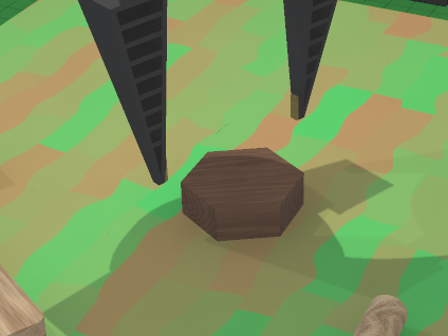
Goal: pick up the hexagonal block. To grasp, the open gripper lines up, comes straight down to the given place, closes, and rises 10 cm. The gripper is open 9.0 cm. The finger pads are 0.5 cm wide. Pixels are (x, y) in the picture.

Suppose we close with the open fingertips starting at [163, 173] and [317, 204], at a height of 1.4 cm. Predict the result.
It's held firmly, and lifts cleanly.
